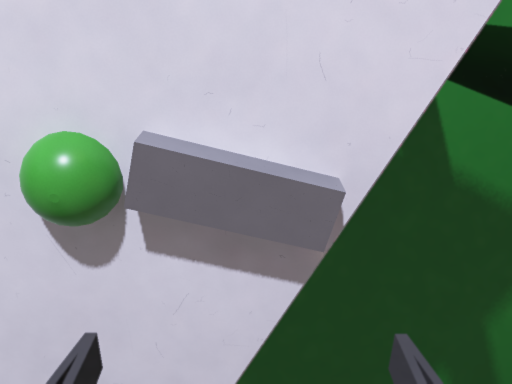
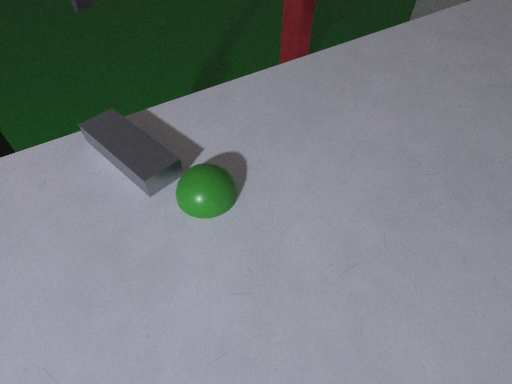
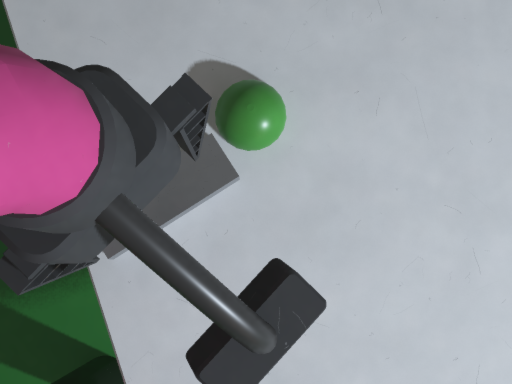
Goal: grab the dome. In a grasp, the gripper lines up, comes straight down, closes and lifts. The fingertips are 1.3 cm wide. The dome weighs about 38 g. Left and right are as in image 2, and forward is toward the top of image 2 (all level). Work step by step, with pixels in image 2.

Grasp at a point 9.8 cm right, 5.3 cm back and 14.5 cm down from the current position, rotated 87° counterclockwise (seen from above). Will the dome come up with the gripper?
Open fingertips: (165, 218) and (221, 162)
Their height above the table: 2.1 cm
Way in: clear.
The fingers overlap it by 1.1 cm from their tips.
They meet a corner or a slope.
That's too steep for friction to hold.
Answer: No
